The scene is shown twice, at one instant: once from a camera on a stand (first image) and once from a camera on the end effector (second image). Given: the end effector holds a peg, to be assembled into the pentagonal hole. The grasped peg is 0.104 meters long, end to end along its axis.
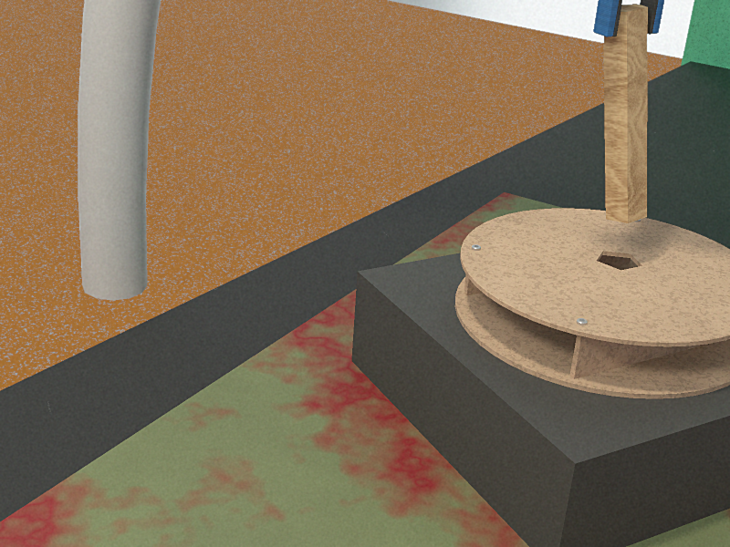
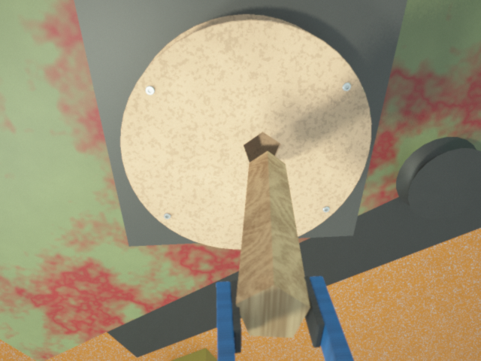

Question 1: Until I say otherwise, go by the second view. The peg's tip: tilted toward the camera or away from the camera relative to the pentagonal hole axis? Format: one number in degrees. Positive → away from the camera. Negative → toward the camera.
8.4
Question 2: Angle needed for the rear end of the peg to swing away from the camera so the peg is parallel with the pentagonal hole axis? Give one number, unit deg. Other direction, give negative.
8.4
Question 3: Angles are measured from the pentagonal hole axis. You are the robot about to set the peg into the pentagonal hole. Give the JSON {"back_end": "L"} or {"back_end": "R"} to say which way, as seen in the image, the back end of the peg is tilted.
{"back_end": "L"}
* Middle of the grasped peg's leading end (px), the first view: [625, 215]
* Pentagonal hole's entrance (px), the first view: [618, 260]
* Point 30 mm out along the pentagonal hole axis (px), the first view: [629, 206]
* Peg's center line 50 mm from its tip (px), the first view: [625, 119]
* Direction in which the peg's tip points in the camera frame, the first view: [0.11, 0.91, 0.40]
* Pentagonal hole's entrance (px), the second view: [262, 150]
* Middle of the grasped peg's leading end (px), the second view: [266, 168]
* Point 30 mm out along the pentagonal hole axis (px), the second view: [269, 174]
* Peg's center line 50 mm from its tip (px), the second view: [268, 214]
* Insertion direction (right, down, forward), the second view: [-0.08, -0.52, 0.85]
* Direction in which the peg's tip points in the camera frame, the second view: [0.06, -0.42, 0.91]
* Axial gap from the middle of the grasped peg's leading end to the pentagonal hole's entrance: 24.7 mm
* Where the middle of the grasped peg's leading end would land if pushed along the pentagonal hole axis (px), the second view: [261, 149]
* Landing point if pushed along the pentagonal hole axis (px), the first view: [617, 259]
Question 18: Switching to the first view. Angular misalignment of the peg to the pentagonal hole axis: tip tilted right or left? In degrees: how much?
Right, 10.0 degrees
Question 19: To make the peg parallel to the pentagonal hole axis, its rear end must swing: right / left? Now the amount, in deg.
Right, 10.0 degrees
